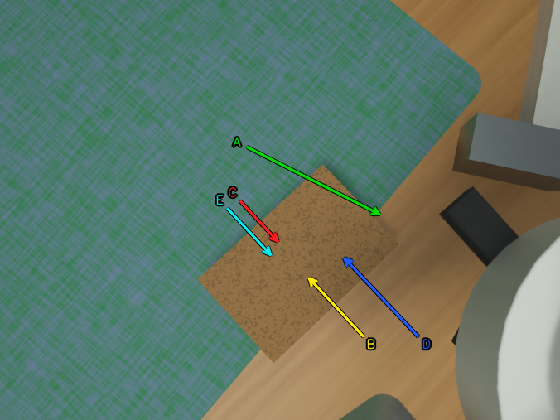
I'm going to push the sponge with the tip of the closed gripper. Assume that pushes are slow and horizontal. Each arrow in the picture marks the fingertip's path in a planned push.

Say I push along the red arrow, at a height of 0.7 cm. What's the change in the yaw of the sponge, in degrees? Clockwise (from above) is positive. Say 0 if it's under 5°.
0
